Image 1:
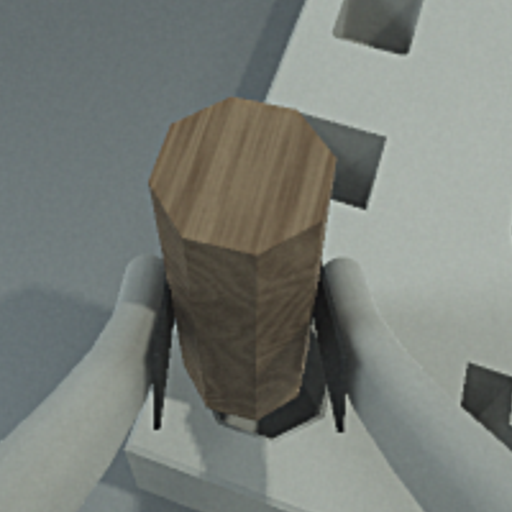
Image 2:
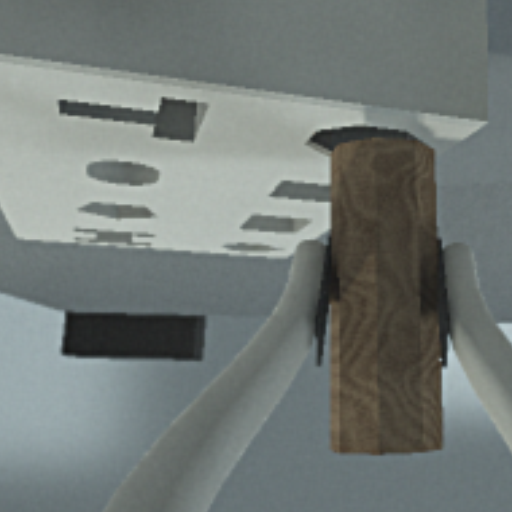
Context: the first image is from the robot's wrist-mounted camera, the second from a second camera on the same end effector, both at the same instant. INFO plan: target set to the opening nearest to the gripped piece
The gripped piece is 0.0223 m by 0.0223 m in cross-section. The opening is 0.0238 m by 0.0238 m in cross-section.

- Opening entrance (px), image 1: (266, 367)
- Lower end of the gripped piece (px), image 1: (246, 356)
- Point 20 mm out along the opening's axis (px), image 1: (272, 328)
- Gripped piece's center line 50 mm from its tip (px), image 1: (244, 228)
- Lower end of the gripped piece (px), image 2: (382, 152)
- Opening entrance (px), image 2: (365, 144)
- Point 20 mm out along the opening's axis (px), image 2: (362, 230)
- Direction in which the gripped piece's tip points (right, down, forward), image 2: [-0.02, -0.97, 0.22]
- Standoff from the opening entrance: 1 mm
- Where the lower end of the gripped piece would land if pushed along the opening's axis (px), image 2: (382, 146)
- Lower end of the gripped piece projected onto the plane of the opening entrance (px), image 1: (246, 359)

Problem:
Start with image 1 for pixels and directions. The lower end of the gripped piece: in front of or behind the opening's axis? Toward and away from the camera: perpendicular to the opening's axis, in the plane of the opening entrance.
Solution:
Behind

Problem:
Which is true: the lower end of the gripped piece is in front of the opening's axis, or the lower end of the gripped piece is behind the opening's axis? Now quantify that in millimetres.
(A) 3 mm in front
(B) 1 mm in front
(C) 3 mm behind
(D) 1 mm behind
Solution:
D

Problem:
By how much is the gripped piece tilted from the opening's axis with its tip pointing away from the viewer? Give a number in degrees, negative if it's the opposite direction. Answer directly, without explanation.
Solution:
-1

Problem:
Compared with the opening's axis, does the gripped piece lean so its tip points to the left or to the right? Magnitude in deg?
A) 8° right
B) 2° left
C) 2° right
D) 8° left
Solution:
C

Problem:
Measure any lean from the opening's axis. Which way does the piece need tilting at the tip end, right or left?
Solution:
Left

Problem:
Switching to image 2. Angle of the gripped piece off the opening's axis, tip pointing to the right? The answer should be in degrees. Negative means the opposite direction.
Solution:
-2
